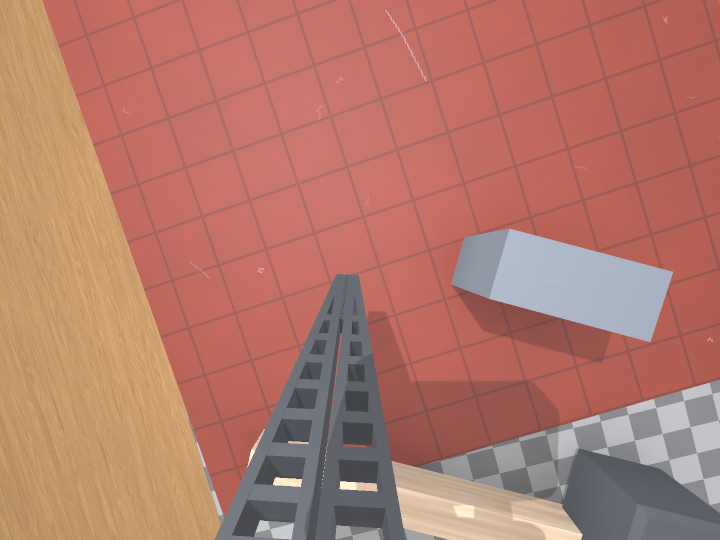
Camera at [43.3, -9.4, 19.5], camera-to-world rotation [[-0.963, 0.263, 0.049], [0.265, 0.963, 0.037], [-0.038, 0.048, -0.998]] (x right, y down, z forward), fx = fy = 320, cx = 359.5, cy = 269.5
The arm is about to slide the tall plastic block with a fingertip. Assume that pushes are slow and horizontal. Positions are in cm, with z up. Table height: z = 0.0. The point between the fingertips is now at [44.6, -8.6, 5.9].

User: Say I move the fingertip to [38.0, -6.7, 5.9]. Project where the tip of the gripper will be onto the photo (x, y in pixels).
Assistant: [511, 283]

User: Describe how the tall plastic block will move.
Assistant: It slides along with almost no turn.

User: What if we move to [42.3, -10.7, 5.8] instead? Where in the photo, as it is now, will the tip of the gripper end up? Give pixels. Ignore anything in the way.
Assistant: [385, 218]

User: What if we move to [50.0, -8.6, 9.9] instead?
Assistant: [170, 338]

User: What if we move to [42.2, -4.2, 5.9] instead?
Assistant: [427, 364]

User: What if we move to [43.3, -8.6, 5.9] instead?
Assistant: [376, 273]

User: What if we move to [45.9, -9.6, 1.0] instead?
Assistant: [327, 262]

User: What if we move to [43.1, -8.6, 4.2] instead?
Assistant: [381, 270]

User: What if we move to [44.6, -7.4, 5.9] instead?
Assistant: [355, 308]
